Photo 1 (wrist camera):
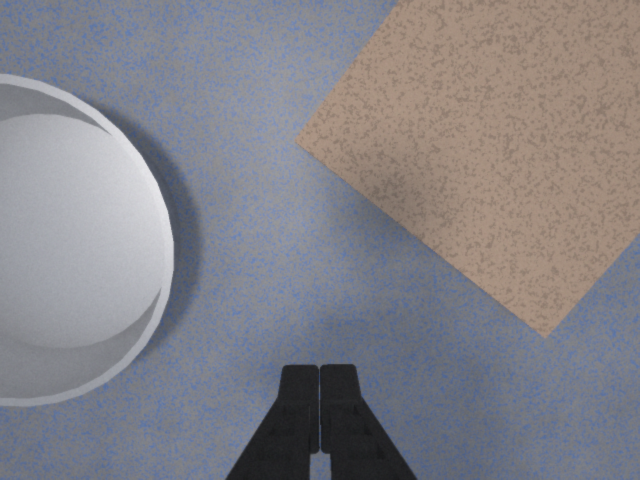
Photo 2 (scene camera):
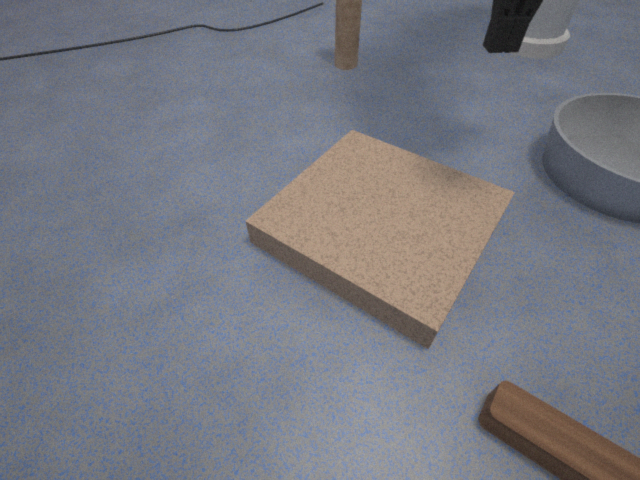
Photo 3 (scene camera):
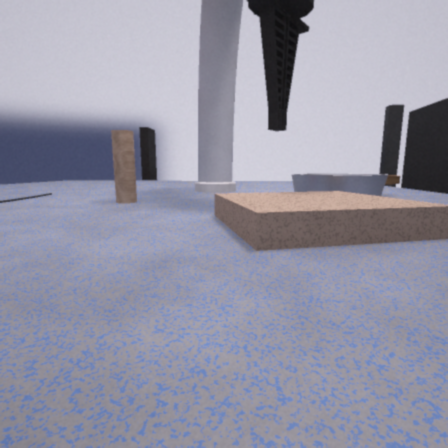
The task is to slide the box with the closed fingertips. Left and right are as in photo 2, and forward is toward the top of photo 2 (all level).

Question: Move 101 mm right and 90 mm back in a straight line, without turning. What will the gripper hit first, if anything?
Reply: Nothing
